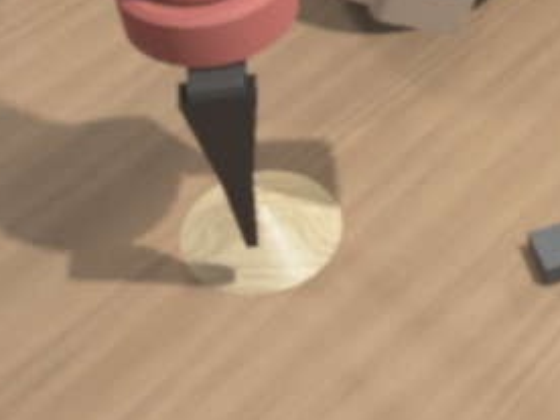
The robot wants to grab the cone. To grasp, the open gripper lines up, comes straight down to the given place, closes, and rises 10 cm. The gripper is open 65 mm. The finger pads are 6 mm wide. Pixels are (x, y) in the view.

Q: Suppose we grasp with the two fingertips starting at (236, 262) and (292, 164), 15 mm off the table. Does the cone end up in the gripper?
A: No
